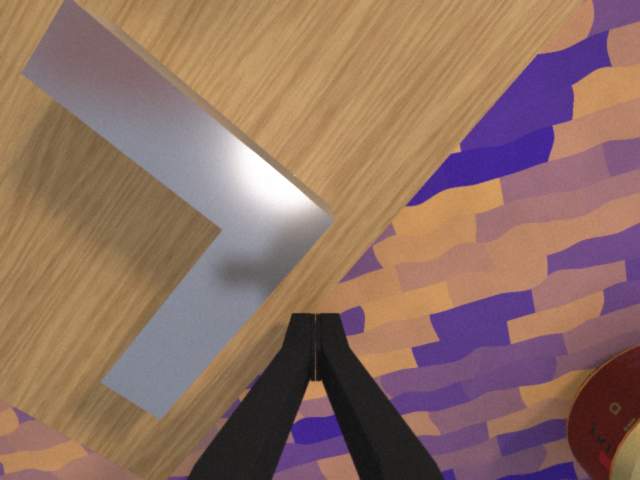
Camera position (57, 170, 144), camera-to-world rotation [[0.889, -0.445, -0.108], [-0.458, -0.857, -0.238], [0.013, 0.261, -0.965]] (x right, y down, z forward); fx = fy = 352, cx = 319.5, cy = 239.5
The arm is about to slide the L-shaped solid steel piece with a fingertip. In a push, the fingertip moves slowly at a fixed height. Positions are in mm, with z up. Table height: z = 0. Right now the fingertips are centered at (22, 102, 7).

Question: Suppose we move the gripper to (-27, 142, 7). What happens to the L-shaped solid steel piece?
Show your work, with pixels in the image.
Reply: The push goes from (315, 327) to (169, 299).
In the image, it goes mostly left.
The center of mass is at (200, 227). Projected to the push's height, it's at (206, 223).
The push's line passes below the center of mass.
Pushing left, below the center of mass, turns it clockwise.
Answer: It slides, and turns clockwise by about 30° (seen from above).

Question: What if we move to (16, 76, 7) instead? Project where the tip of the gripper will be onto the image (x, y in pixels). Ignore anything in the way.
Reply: (329, 378)
